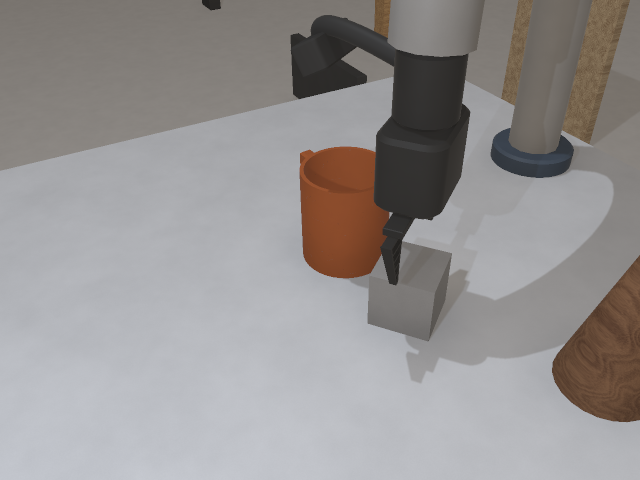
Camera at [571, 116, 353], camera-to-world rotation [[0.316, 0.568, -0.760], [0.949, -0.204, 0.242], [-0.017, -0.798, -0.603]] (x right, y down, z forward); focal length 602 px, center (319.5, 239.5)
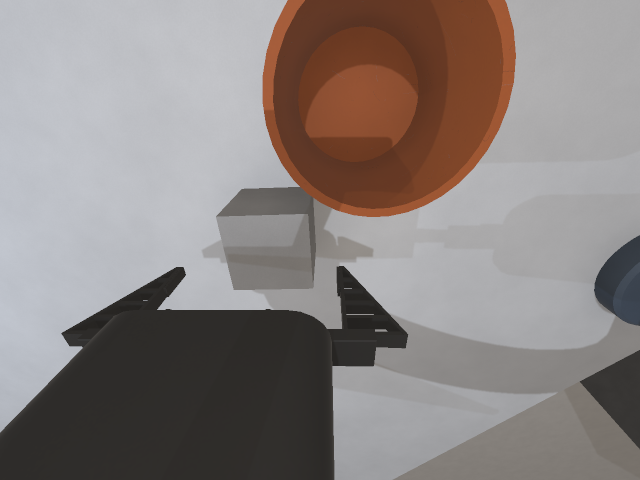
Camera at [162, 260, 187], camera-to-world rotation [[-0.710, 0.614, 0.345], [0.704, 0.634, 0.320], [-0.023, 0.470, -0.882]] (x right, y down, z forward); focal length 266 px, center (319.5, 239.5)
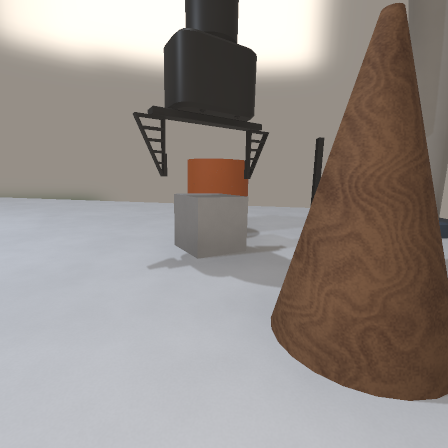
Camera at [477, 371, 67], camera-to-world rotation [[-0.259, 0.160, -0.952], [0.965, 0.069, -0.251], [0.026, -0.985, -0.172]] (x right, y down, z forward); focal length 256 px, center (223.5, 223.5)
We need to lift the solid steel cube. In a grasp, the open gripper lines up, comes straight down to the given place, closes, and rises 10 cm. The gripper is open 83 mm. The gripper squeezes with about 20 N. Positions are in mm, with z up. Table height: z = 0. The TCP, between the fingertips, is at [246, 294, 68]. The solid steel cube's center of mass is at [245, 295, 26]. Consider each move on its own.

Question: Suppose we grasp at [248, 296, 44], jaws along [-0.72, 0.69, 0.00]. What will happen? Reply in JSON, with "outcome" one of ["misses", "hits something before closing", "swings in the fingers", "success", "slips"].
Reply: {"outcome": "success"}

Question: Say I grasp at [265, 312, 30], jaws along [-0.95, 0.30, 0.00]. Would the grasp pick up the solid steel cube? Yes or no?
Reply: No

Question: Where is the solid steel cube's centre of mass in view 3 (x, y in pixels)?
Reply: [209, 222]

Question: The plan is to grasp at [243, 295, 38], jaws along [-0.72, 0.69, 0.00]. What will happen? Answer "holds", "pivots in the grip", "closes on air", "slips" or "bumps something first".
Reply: holds

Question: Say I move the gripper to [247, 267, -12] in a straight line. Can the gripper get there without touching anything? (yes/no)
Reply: no

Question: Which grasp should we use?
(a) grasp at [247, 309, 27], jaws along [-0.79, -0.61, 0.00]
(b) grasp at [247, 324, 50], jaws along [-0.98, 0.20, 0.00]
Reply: (a)

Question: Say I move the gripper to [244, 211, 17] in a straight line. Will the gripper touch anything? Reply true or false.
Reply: true

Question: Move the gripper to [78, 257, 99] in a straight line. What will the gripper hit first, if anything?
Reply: The mug

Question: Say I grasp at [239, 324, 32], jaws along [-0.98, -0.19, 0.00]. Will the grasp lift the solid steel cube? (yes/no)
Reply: no
